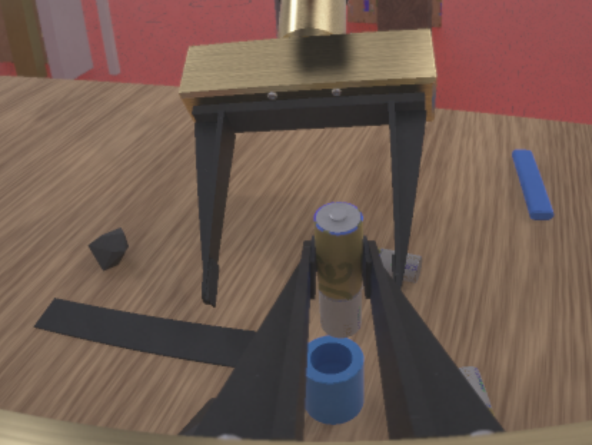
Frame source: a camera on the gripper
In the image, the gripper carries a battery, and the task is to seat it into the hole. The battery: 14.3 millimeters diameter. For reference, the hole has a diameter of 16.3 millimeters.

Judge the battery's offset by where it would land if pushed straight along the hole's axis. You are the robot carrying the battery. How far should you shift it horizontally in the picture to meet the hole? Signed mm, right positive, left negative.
-4.2 mm
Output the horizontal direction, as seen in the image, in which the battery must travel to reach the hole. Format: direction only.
left
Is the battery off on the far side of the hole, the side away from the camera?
No
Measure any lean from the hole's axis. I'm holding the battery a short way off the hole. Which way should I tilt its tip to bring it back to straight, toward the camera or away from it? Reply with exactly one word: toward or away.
toward
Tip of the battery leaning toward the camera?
No
